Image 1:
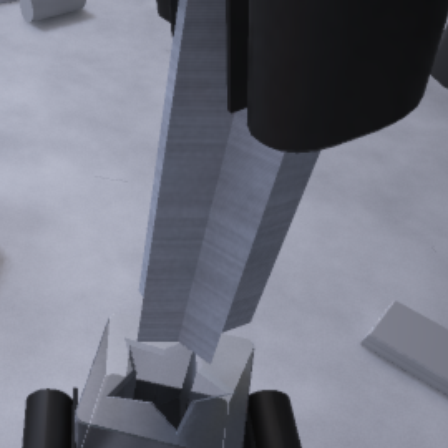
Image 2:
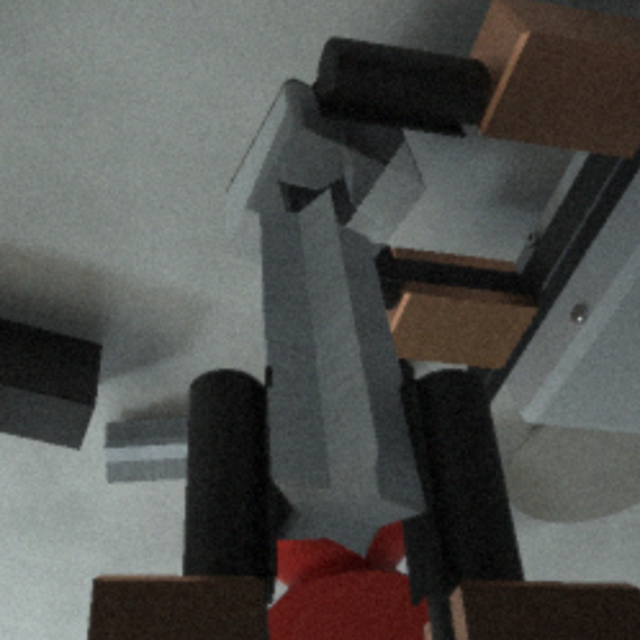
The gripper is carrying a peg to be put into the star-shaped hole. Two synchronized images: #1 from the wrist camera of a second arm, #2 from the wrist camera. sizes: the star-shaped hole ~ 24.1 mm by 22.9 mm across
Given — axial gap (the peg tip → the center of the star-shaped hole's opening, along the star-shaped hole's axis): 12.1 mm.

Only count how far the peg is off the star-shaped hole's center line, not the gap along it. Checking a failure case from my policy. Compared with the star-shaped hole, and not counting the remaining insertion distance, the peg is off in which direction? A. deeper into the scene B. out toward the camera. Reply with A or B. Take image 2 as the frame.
B
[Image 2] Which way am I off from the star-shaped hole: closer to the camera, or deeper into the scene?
Closer to the camera.
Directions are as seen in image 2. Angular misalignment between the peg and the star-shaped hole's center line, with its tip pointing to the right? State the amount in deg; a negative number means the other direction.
0.9
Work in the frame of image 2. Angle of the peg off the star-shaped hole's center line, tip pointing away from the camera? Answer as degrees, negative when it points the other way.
1.0
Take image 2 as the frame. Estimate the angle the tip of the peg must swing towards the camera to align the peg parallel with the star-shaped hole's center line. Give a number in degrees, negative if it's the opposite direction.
1.0
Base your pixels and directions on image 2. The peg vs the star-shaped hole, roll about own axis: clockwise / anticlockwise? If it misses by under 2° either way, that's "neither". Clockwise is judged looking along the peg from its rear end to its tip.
anticlockwise
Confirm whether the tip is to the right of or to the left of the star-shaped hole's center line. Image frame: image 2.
left
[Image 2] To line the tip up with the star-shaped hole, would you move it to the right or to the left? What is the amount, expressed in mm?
right, 3.7 mm
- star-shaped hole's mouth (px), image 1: (168, 377)
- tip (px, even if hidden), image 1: (186, 321)
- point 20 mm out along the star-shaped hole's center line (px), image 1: (185, 311)
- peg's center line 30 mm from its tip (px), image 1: (223, 180)
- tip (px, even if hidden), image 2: (308, 237)
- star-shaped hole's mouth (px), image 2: (322, 220)
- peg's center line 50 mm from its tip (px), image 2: (329, 404)
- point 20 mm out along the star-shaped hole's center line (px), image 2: (332, 271)
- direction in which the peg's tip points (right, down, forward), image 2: [0.05, -0.69, 0.72]
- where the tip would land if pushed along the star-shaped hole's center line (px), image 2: (303, 207)
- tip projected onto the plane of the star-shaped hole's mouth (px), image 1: (177, 359)
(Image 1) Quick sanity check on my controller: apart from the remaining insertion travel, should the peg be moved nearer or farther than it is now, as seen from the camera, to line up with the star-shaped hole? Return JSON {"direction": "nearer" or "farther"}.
{"direction": "nearer"}
